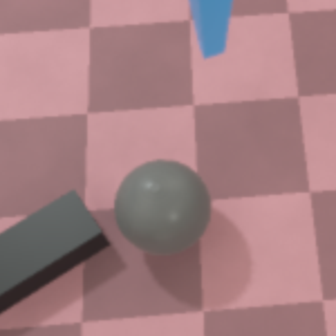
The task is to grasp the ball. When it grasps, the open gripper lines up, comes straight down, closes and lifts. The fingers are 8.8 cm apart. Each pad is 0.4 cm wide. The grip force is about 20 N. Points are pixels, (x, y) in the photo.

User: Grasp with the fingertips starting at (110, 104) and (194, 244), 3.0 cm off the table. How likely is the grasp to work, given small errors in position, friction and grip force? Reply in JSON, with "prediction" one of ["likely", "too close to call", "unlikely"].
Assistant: {"prediction": "too close to call"}
